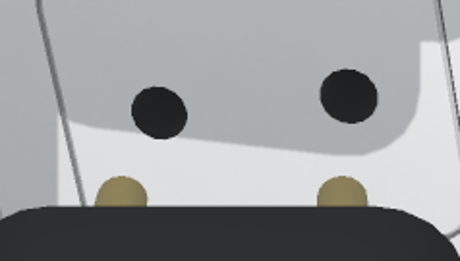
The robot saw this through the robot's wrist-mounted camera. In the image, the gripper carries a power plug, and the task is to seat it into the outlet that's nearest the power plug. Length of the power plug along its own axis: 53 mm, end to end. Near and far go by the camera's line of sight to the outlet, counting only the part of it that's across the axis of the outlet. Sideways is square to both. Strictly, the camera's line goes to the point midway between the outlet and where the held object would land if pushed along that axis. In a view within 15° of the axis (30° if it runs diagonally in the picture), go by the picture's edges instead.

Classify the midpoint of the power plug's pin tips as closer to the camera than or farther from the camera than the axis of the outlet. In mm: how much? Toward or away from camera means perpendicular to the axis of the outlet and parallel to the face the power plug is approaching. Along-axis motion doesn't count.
farther, 0.9 mm
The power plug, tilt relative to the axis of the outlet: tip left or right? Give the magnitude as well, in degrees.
left, 9 degrees
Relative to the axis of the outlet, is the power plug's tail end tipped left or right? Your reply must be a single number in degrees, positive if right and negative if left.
9
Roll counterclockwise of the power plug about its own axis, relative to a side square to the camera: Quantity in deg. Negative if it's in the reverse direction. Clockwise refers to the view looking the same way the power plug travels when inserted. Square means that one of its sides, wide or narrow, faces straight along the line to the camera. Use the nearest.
8
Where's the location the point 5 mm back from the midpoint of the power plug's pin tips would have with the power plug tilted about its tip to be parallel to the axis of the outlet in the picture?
[218, 226]
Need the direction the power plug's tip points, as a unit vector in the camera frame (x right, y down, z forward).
[0.00, -0.25, 0.97]
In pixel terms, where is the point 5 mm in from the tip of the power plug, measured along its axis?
[228, 227]
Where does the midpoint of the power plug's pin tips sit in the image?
[232, 195]
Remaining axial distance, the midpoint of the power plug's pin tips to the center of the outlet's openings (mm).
14.0 mm
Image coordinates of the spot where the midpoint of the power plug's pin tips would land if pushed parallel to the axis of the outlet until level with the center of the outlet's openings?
[266, 121]
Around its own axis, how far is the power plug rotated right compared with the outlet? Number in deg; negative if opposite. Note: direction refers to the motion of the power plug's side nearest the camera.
10
